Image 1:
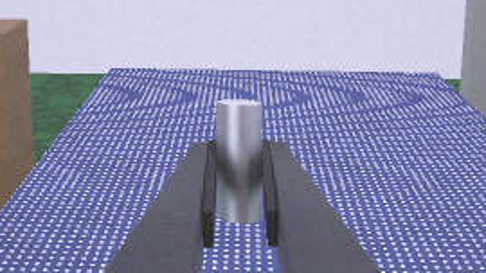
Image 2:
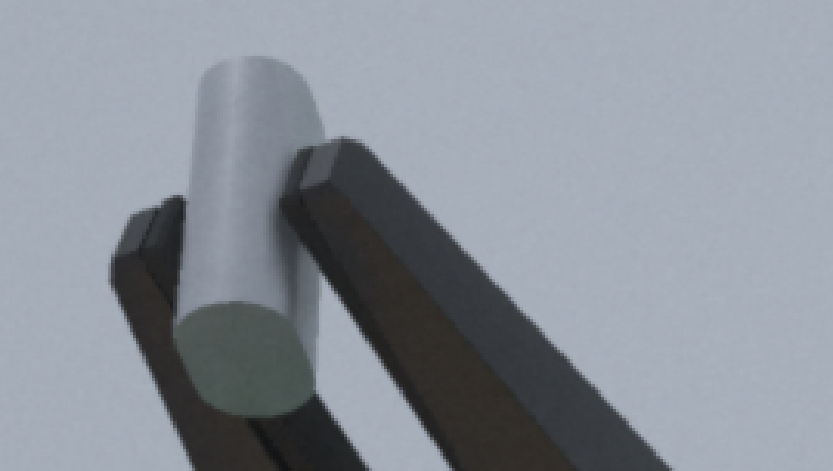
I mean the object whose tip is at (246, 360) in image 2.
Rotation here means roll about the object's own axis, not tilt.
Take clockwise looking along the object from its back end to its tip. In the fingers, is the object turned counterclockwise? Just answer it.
yes

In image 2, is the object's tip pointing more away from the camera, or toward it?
toward
